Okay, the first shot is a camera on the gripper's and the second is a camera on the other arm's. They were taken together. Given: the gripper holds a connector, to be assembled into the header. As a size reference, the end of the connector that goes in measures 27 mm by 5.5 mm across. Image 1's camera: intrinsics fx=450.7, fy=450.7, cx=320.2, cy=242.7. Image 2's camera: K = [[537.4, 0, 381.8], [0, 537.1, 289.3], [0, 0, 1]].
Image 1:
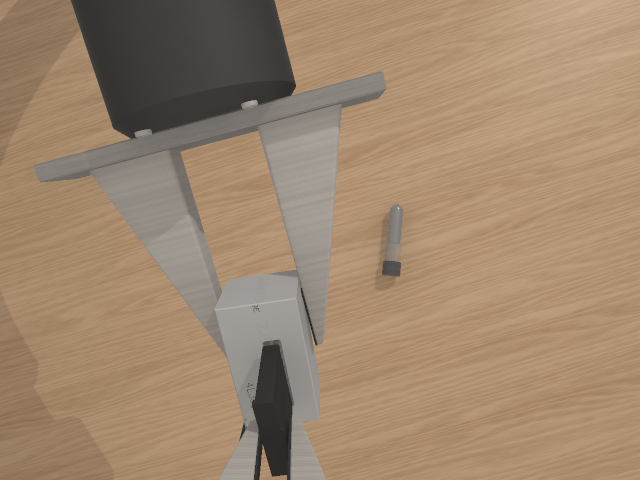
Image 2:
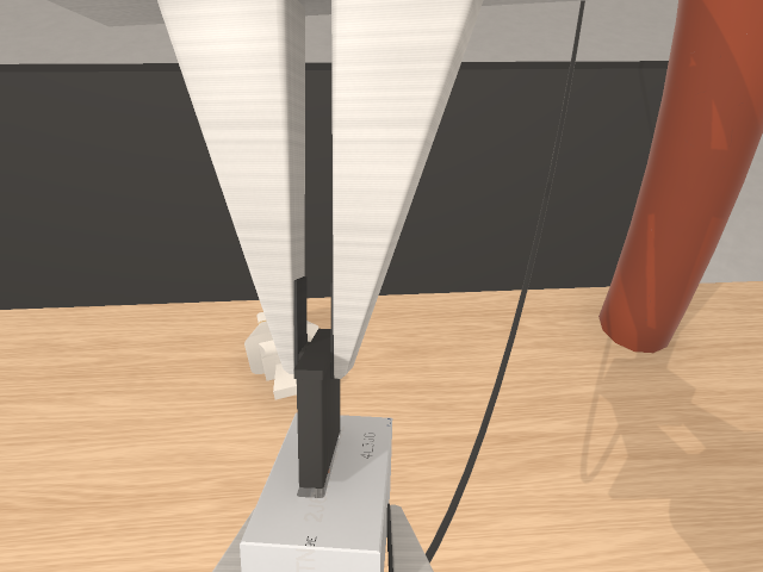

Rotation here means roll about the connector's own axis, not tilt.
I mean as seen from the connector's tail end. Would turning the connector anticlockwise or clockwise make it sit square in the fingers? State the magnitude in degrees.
9.0° clockwise

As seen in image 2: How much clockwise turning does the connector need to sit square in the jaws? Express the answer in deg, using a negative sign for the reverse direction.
9.0

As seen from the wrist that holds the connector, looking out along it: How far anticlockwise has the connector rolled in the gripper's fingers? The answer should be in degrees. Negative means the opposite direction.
9.0
